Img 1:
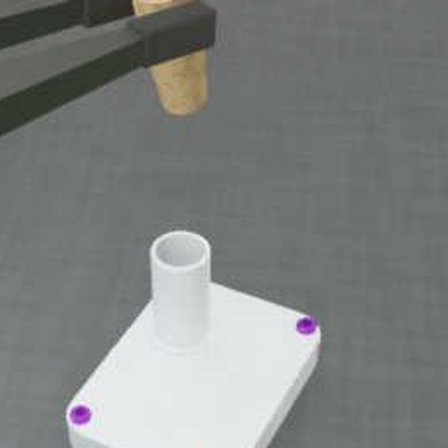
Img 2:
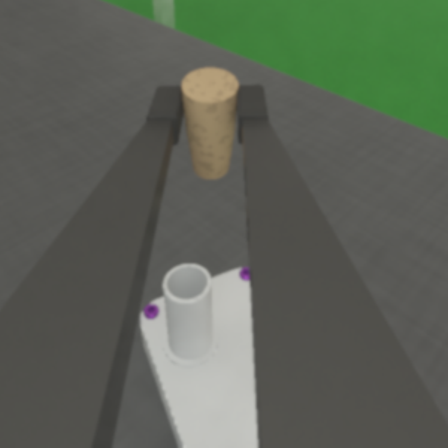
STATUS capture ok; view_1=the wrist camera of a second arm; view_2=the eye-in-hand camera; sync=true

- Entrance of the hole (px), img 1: (180, 250)
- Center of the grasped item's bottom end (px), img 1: (184, 99)
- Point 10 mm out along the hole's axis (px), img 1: (180, 221)
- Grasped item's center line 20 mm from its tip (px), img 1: (170, 23)
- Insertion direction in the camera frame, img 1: [0.04, 0.65, 0.76]
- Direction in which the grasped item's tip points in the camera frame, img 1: [0.18, 0.54, 0.82]
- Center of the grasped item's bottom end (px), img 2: (211, 165)
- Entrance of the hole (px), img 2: (187, 282)
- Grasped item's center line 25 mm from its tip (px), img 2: (210, 99)
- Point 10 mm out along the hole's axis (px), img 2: (186, 261)
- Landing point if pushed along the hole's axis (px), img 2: (214, 294)
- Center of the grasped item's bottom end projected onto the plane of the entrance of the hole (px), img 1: (186, 275)
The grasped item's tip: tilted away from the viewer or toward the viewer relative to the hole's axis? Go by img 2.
Away
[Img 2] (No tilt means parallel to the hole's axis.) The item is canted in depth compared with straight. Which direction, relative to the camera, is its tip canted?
Away from the camera
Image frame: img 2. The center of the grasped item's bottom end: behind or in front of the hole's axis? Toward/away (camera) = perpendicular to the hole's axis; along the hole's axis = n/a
In front
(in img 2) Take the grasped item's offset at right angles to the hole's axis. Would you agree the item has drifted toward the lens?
Yes
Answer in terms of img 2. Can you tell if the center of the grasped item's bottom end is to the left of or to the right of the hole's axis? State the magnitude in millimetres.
Right, 9.1 mm
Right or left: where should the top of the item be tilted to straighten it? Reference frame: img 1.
right
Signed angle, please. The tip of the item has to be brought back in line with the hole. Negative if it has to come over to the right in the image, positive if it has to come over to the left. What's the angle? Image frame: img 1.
8.0°
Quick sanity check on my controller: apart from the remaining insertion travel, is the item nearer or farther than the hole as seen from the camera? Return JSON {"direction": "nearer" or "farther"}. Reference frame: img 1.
{"direction": "nearer"}
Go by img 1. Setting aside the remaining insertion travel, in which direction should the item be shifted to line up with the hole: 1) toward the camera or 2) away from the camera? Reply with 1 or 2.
2
